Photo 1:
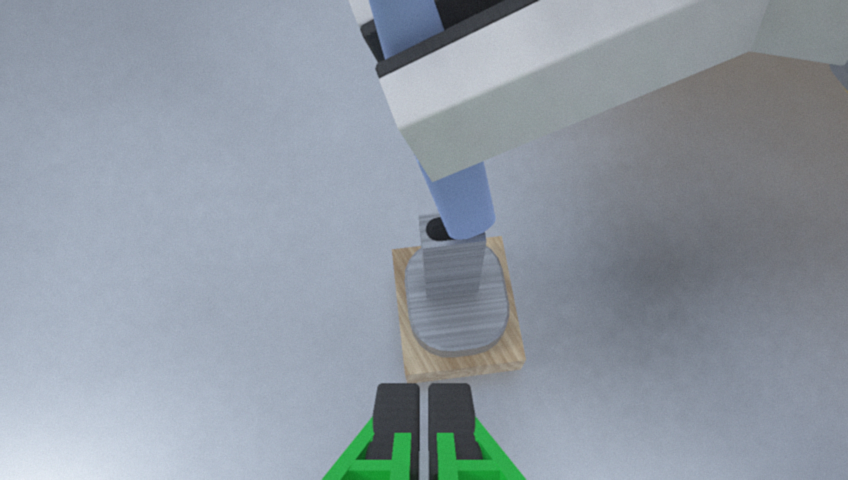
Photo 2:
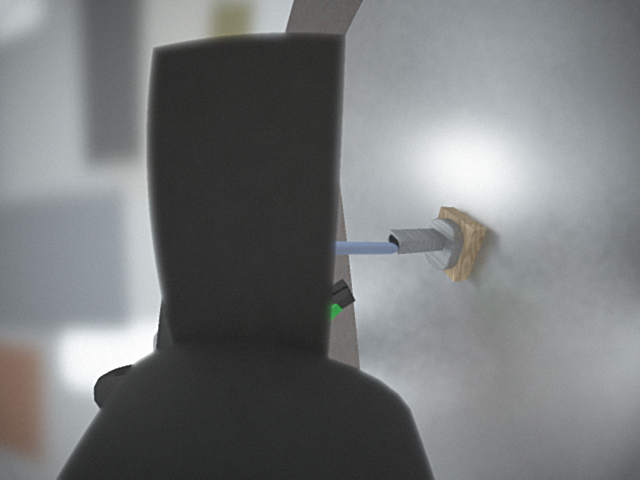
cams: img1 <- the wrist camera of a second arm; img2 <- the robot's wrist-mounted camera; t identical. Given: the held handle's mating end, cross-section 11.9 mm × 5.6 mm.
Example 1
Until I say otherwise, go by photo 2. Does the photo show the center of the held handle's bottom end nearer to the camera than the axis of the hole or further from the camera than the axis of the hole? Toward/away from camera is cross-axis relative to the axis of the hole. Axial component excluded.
Nearer
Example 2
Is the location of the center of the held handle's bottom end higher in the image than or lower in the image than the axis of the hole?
Lower
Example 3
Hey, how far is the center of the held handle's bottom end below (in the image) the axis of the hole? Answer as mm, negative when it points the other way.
3.9
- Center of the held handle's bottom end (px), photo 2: [395, 247]
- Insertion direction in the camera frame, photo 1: [0.03, 0.42, 0.91]
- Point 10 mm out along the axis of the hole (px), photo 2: [379, 242]
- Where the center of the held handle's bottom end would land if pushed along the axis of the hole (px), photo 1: [472, 231]
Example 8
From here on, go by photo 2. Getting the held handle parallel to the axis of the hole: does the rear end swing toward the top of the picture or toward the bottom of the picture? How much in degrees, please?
3° down
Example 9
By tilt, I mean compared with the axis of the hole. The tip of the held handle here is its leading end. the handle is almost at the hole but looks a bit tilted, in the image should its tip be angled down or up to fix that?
its tip should be angled up.
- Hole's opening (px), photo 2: [393, 241]
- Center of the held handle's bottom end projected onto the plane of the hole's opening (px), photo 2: [396, 247]
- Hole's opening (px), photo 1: [452, 227]
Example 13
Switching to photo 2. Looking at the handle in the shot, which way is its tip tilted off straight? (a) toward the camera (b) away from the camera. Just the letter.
a
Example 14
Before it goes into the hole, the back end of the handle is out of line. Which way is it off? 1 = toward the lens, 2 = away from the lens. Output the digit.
2
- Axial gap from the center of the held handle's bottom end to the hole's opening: 0.8 mm
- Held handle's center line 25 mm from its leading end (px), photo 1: [458, 183]
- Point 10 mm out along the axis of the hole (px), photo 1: [452, 208]
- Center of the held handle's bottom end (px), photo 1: [473, 229]
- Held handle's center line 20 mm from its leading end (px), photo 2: [365, 247]
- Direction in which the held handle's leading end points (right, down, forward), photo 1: [0.20, 0.36, 0.91]
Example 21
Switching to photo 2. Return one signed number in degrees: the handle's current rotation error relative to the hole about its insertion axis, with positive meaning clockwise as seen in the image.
-12
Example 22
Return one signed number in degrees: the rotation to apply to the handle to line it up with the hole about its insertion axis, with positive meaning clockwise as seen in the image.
12
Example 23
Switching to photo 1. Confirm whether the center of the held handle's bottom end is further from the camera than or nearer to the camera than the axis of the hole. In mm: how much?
0.6 mm nearer
